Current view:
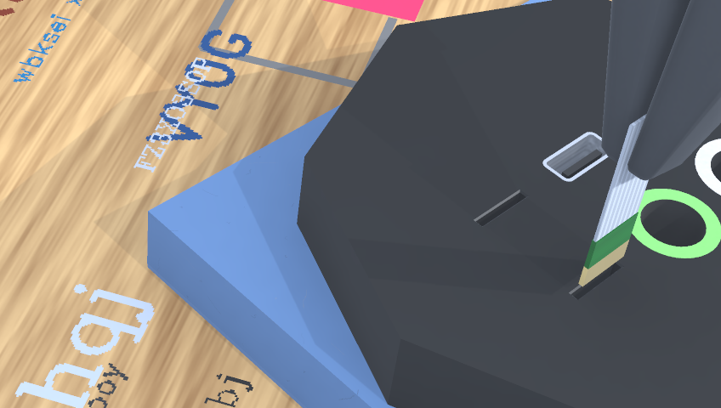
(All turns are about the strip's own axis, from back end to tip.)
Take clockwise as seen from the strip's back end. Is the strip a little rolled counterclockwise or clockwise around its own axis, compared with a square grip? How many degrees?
0°
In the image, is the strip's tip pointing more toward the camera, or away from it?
Away
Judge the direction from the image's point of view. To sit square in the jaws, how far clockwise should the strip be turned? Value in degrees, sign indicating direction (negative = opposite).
0
